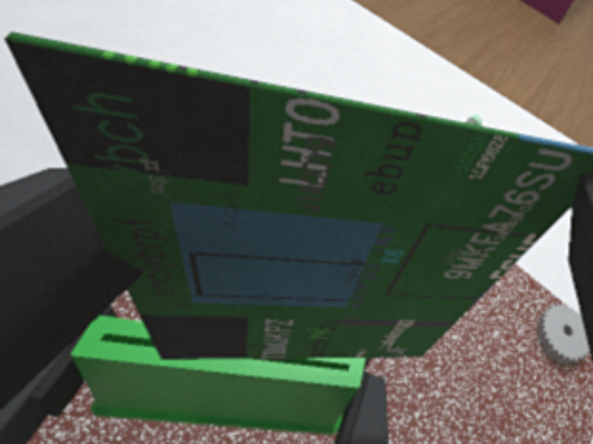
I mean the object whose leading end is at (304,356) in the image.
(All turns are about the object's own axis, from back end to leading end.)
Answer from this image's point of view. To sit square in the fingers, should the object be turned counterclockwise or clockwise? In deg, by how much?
clockwise, 5.0°
